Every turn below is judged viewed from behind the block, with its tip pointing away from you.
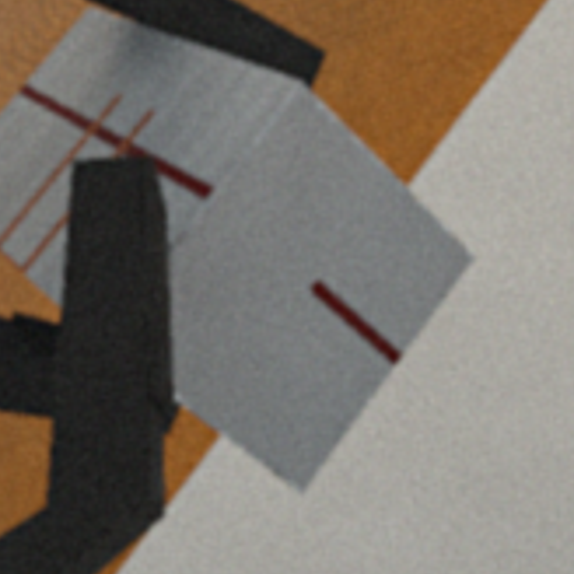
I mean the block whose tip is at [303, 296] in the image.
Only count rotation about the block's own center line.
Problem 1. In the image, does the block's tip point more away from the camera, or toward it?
toward

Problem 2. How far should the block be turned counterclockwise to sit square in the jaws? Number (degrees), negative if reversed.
-18
